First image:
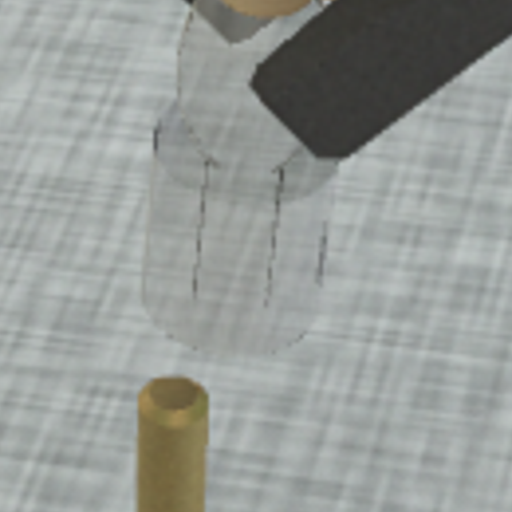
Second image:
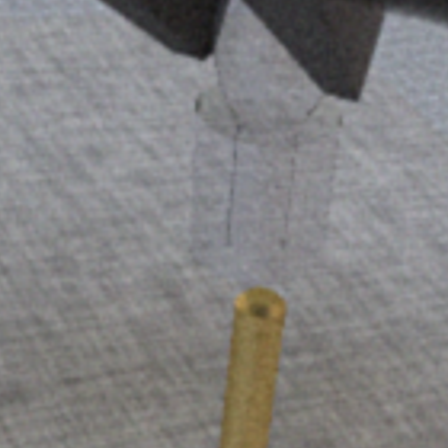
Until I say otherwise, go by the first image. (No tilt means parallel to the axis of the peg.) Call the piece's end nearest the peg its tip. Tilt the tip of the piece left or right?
Right

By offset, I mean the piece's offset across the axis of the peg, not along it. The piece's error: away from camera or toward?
Away from the camera.

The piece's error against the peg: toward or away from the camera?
Away

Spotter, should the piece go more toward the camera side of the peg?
Yes

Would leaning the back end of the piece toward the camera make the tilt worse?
No

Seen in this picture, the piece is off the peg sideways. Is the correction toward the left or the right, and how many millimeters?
Toward the left, 5 mm
